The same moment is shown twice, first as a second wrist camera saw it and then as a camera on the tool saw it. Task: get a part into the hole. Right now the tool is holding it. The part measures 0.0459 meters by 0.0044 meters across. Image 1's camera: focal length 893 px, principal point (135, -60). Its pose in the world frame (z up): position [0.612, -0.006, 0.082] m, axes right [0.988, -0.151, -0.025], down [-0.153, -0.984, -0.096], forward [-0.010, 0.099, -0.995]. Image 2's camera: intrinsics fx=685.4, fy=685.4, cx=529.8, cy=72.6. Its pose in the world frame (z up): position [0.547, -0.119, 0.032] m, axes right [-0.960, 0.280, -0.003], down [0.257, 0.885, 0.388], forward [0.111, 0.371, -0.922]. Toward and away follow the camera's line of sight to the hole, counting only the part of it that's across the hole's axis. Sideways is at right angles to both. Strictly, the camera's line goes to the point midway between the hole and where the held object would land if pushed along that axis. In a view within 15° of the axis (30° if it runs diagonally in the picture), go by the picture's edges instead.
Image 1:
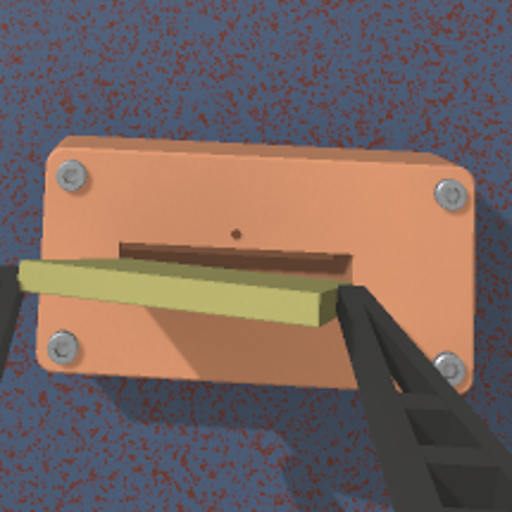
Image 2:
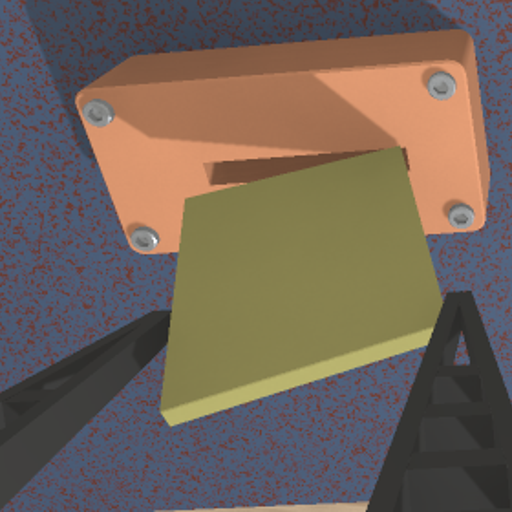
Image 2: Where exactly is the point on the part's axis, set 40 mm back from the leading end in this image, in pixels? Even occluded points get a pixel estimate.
(310, 326)
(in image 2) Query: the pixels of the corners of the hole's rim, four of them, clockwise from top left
(202, 162), (406, 147), (410, 170), (209, 185)
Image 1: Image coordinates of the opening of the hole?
(235, 263)
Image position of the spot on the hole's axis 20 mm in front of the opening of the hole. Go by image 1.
(244, 292)
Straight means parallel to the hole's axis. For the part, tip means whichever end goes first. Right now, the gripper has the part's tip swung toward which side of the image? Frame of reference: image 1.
Right
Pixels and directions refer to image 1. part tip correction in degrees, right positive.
-12
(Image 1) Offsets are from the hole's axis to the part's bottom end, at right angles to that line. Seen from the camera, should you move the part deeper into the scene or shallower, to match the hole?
Shallower
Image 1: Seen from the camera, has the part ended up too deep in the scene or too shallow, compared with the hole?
Too deep
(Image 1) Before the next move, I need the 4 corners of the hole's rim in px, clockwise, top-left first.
(119, 242), (353, 254), (352, 285), (117, 273)
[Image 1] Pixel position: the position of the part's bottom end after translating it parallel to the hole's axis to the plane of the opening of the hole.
(230, 271)
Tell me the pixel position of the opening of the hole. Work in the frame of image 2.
(306, 166)
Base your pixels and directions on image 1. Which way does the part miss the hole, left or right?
left
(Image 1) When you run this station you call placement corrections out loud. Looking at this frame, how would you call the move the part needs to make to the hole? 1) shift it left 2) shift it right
2
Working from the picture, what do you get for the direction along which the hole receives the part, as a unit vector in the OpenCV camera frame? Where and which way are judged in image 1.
[0.03, 0.10, 1.00]
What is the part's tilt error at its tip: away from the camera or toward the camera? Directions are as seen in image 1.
The tip is off by 18° away from the camera.
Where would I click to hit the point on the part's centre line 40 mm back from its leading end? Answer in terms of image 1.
(177, 289)
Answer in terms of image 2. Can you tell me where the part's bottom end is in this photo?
(298, 177)
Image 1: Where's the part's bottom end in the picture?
(233, 281)
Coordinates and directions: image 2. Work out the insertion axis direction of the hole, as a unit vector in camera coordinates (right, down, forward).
[0.00, -0.39, 0.92]
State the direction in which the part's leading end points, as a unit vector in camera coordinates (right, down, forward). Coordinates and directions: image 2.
[-0.32, -0.53, 0.79]
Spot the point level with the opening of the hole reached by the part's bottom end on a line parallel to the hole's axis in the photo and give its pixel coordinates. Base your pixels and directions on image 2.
(309, 160)
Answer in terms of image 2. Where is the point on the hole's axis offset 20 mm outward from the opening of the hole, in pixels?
(277, 216)
